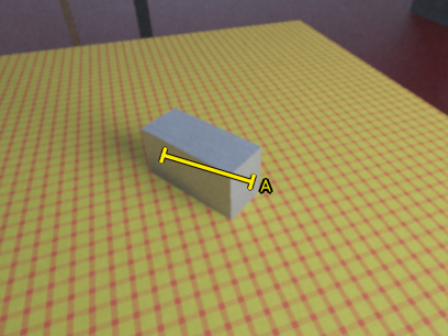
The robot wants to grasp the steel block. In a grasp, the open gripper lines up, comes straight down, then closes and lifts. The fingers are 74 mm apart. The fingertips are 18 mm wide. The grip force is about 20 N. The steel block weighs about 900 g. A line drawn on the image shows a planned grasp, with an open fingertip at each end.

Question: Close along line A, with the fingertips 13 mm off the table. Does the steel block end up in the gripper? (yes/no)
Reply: no
